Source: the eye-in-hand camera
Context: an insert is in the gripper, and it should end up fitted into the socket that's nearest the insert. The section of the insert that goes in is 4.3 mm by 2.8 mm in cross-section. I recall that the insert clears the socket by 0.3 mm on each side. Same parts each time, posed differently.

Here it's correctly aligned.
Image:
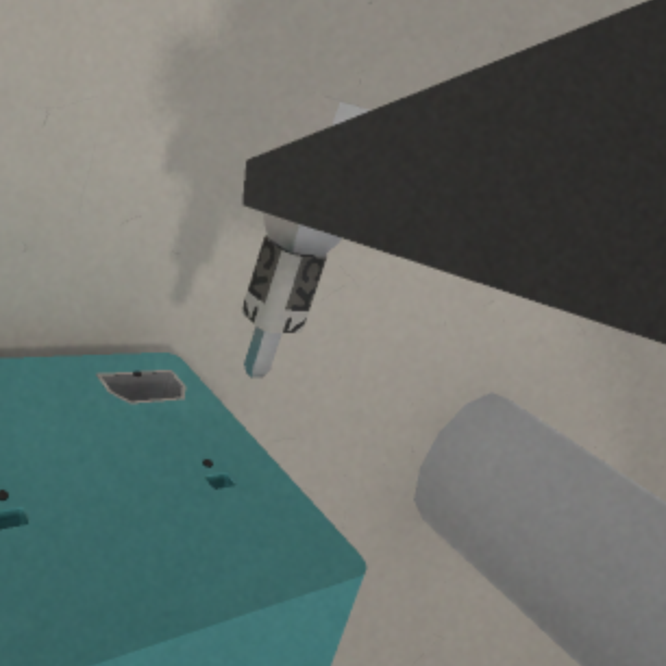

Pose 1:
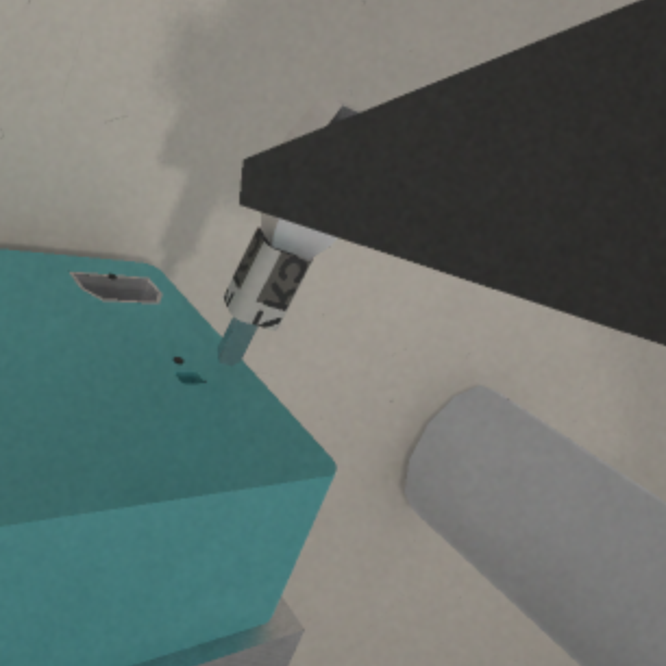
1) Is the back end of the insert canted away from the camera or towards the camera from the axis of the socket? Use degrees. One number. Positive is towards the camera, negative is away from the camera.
1
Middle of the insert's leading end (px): (225, 361)
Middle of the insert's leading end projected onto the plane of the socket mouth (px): (219, 375)

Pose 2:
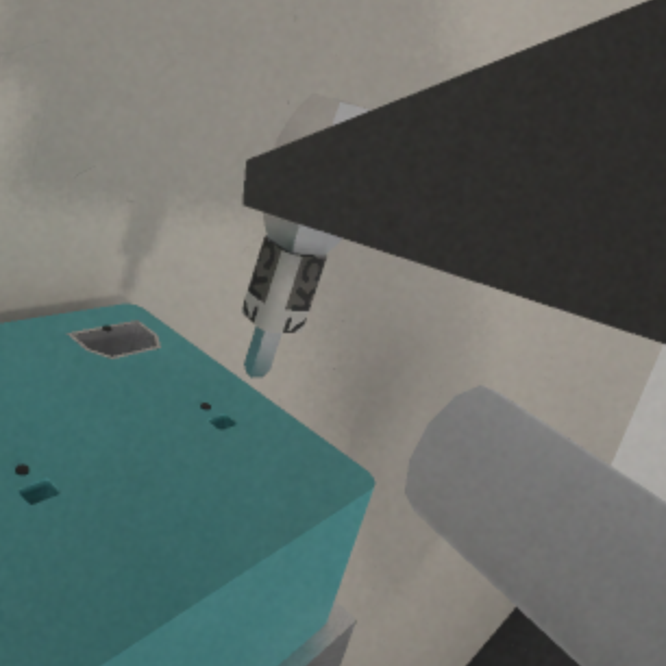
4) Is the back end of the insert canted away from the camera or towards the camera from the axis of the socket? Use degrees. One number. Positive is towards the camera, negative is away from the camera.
-1
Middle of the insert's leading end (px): (254, 375)
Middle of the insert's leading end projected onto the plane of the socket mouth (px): (237, 432)

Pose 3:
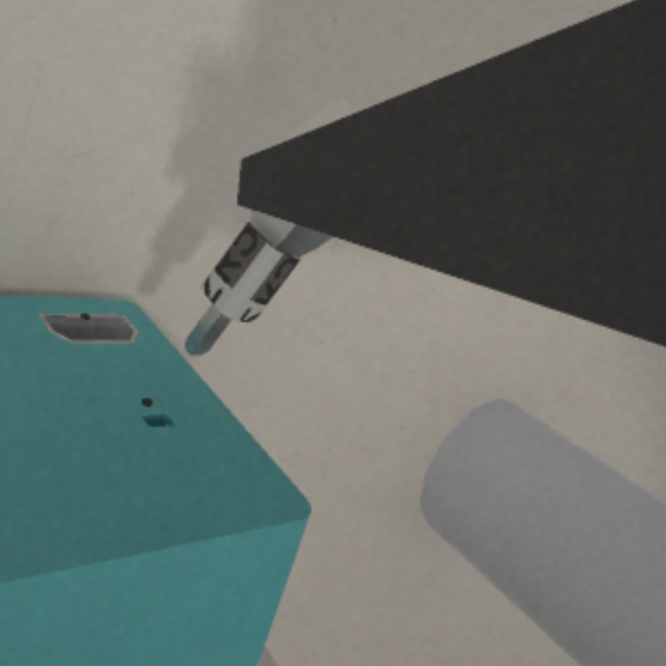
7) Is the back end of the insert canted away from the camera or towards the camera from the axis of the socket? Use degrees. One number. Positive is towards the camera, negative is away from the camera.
-2
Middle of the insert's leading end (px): (191, 352)
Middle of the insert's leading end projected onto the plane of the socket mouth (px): (177, 401)

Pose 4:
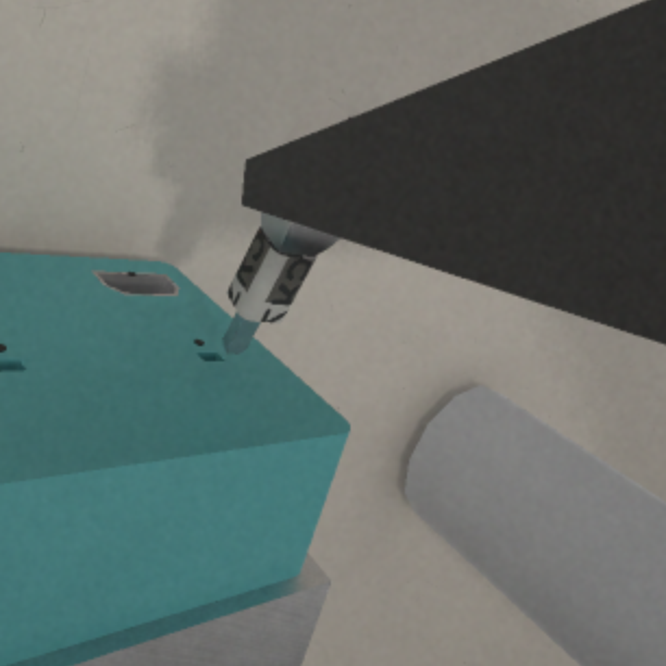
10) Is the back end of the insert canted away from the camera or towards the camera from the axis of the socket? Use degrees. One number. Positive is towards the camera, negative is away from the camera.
10
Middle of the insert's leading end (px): (231, 350)
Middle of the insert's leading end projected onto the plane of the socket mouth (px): (226, 364)

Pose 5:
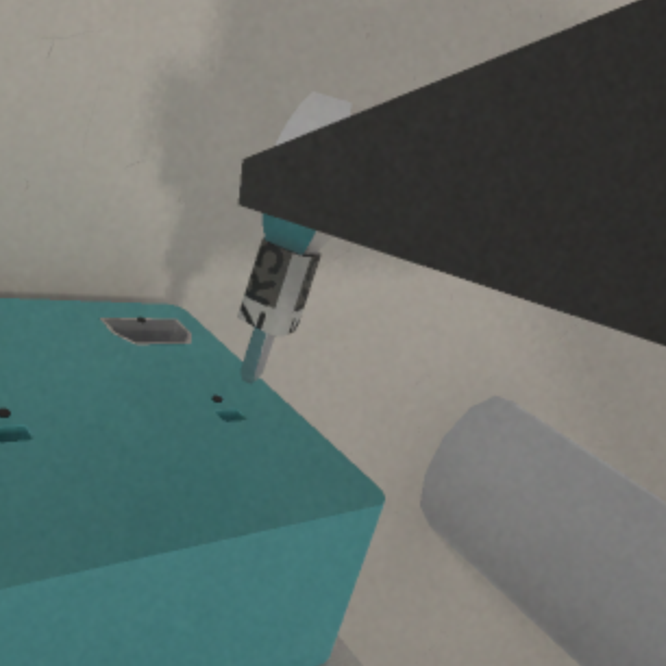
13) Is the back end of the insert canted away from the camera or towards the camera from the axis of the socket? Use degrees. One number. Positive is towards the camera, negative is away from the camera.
-2
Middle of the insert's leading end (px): (249, 380)
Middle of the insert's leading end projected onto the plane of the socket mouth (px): (237, 416)
